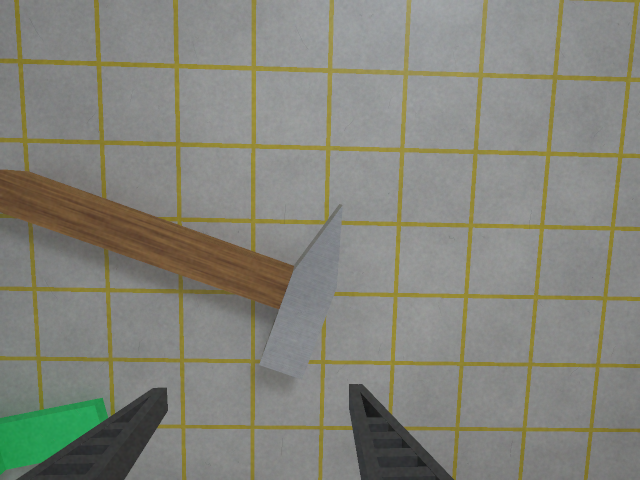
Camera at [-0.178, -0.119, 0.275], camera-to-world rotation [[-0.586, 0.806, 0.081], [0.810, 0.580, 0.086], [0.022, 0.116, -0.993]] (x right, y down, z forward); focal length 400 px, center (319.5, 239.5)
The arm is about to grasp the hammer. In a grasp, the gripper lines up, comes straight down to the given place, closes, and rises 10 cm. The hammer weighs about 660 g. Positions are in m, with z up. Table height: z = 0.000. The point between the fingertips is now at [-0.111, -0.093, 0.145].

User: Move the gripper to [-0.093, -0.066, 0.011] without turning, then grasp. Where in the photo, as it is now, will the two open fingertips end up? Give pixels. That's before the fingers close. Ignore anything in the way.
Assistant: [256, 340] and [347, 339]

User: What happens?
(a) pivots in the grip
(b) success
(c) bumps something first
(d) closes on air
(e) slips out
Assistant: a

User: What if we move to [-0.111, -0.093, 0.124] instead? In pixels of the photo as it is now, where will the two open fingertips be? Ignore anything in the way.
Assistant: [185, 372] and [343, 369]

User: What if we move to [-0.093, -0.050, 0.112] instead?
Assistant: [255, 447] and [397, 444]
